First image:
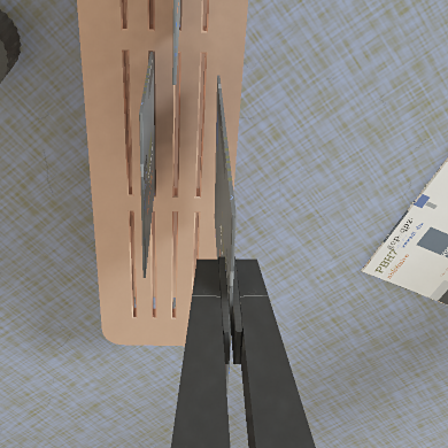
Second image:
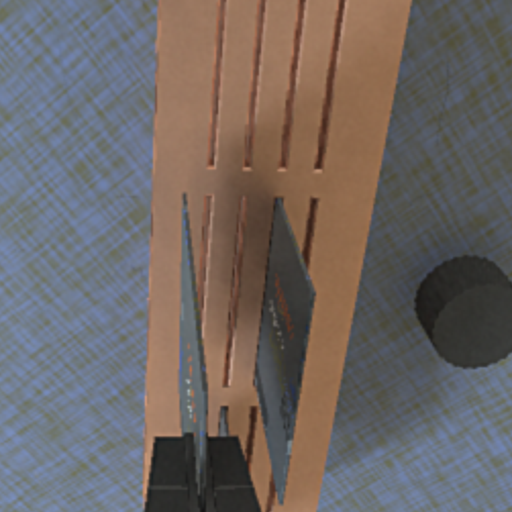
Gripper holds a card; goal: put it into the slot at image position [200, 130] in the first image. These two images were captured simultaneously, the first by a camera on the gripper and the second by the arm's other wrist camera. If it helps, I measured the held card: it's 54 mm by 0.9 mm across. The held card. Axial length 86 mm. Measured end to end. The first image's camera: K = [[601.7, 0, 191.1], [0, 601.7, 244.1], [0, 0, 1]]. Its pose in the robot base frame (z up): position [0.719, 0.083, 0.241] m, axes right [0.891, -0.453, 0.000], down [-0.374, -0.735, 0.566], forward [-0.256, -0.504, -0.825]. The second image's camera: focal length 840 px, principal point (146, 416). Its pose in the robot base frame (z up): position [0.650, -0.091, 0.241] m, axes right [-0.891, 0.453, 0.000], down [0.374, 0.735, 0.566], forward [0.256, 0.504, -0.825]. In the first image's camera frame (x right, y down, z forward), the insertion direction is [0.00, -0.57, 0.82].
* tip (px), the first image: (216, 151)
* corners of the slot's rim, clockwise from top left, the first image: (201, 56), (205, 57), (199, 194), (196, 194)
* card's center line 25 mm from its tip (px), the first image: (219, 186)
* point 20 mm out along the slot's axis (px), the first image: (201, 155)
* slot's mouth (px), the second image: (202, 297)
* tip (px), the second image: (182, 297)
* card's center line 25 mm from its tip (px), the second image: (185, 346)
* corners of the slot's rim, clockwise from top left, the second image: (206, 200), (211, 200), (198, 381), (193, 381)
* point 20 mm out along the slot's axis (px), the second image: (206, 334)
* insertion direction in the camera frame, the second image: [0.00, -0.57, 0.82]
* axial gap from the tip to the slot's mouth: 0.82 cm
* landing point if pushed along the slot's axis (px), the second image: (181, 282)
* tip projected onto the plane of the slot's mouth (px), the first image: (216, 141)
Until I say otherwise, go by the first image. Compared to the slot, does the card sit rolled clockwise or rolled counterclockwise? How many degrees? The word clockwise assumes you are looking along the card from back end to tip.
2° counterclockwise
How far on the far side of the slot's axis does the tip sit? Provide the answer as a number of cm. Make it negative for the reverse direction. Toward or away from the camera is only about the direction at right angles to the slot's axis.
0.45
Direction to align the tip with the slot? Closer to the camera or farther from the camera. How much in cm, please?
0.45 cm closer
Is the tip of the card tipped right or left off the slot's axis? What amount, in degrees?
0°
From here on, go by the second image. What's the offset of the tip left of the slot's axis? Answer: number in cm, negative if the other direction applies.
0.51
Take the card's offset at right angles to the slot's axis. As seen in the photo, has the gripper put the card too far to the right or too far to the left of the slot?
It has put it too far to the left.
